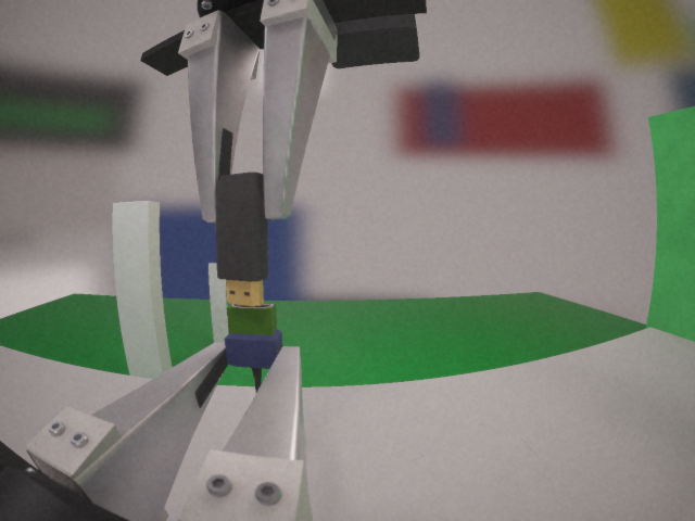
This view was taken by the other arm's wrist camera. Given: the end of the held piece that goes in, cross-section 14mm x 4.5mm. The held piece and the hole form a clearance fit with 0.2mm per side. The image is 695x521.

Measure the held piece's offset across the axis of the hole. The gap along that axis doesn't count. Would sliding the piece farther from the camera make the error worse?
No
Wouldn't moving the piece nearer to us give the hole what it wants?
No
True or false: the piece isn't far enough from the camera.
True
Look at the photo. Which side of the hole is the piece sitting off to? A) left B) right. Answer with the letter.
A
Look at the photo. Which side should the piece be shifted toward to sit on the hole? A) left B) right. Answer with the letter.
B
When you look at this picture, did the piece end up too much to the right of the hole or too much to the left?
left
